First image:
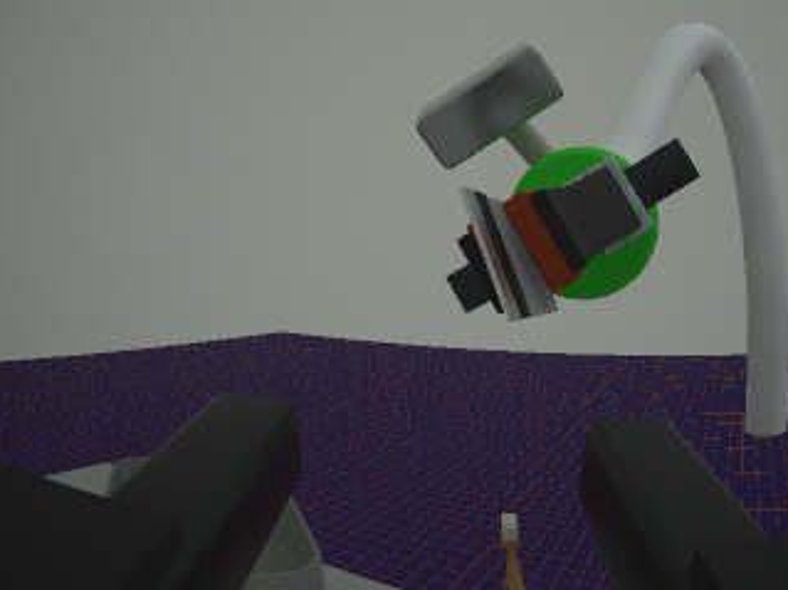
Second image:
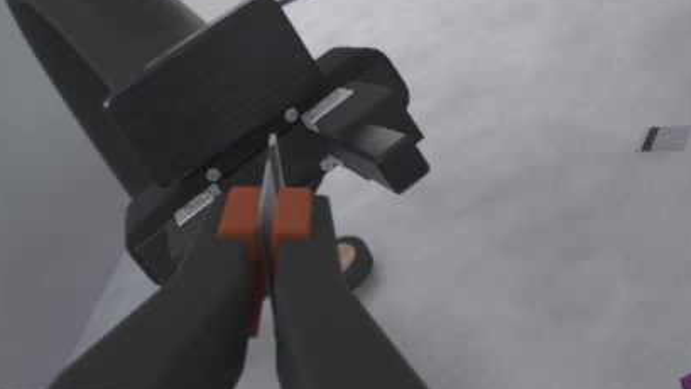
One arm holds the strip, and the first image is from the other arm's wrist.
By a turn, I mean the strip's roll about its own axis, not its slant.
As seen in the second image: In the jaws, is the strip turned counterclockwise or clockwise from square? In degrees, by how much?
Counterclockwise, 7.0°
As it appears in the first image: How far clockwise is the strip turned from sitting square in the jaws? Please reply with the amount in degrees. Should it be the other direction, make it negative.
7.0
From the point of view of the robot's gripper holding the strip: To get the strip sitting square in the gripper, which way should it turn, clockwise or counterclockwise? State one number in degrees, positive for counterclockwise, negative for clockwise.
-7.0
